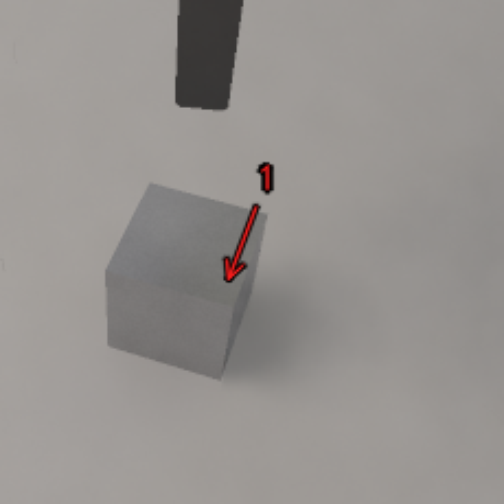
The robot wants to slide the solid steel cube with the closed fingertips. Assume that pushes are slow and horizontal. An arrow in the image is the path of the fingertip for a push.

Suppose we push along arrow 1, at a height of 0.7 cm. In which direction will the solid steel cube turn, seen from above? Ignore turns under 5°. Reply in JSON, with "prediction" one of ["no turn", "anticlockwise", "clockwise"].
{"prediction": "clockwise"}
